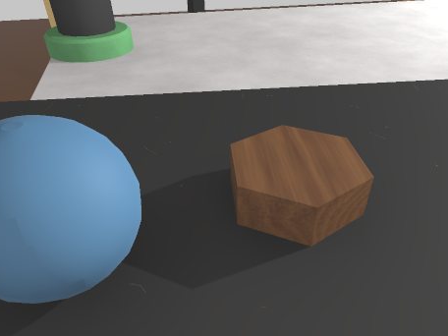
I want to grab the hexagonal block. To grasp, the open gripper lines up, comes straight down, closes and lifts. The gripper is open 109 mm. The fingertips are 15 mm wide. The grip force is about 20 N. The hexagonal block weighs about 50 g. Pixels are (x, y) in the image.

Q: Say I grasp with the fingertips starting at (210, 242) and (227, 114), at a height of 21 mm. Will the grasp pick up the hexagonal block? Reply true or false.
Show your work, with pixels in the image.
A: Way in: clear.
The fingers overlap it by 2 mm from their tips.
They meet a corner or a slope.
That's too steep for friction to hold.
Answer: false
